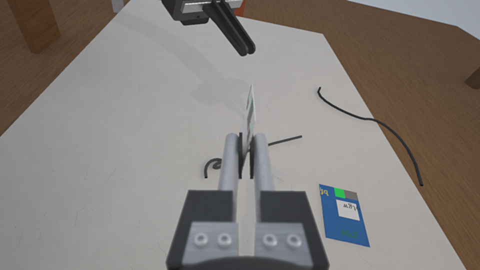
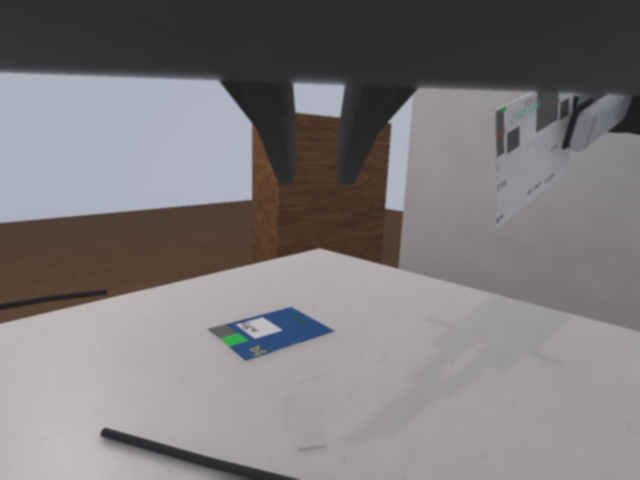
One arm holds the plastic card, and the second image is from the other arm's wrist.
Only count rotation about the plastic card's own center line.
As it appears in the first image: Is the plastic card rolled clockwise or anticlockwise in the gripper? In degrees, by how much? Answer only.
clockwise, 13°
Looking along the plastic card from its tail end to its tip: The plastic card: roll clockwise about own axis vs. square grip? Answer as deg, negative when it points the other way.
13
